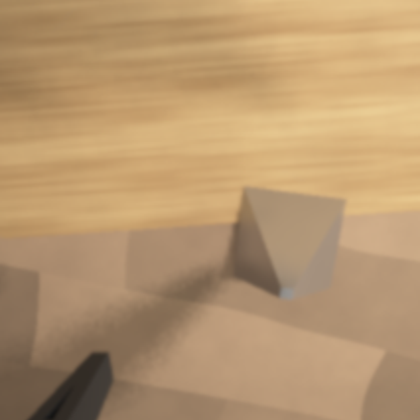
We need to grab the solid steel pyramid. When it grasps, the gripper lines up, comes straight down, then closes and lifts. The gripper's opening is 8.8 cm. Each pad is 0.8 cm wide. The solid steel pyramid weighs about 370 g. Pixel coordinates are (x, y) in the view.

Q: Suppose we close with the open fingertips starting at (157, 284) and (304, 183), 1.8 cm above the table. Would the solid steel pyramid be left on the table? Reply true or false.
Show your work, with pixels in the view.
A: Way in: clear.
The fingers overlap it by 0.4 cm from their tips.
They only catch its edge, so the first finger pushes it aside.
Answer: true
